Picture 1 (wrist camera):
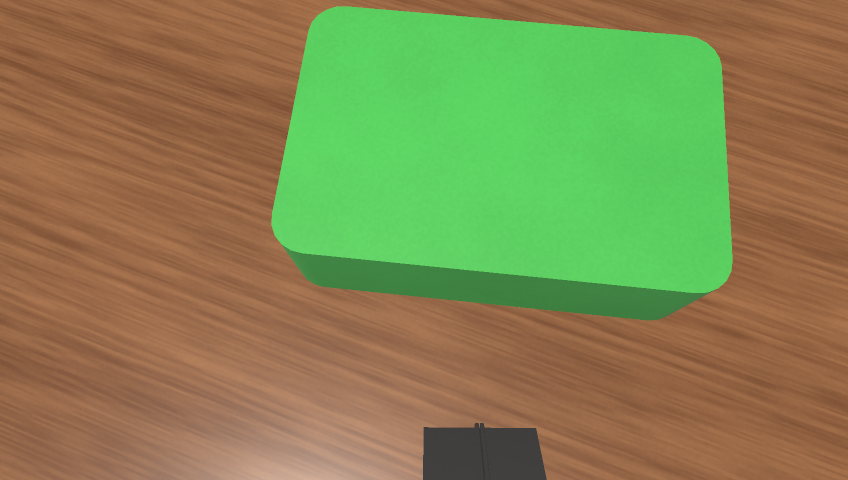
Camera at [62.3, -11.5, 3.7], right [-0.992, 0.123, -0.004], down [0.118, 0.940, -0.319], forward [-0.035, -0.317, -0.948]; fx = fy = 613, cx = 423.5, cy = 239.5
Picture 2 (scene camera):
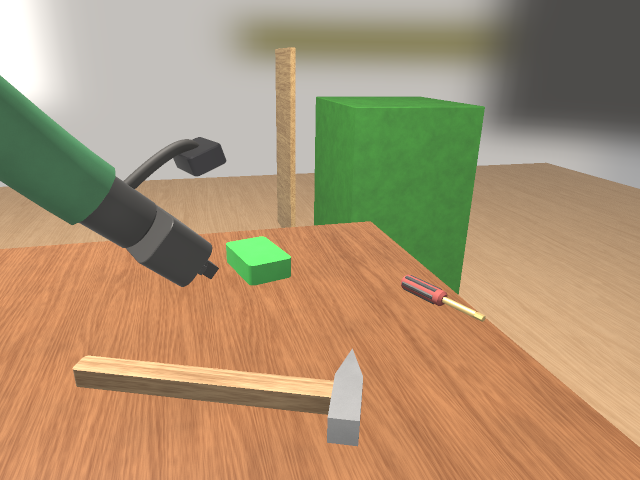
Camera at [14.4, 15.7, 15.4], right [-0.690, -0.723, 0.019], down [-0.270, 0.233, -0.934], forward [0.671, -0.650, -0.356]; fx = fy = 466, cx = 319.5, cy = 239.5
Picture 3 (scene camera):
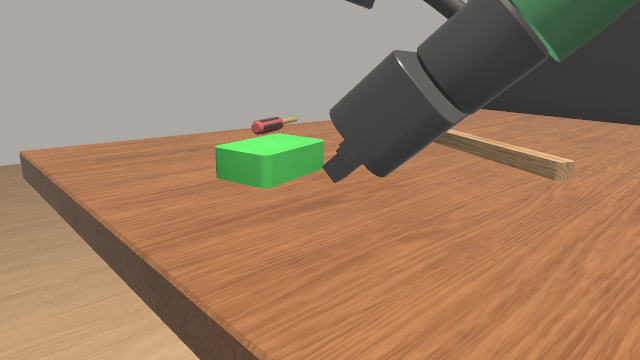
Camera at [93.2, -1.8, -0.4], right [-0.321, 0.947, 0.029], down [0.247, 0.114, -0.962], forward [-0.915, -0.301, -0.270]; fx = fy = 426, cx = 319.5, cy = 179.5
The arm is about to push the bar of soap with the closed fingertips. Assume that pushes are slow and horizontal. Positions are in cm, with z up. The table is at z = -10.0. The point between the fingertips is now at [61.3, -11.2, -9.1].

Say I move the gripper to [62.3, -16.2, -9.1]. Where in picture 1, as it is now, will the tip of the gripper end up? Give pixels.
[399, 223]

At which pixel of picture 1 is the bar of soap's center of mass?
[498, 165]

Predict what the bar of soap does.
It slides, and turns clockwise by about 15° (seen from above).
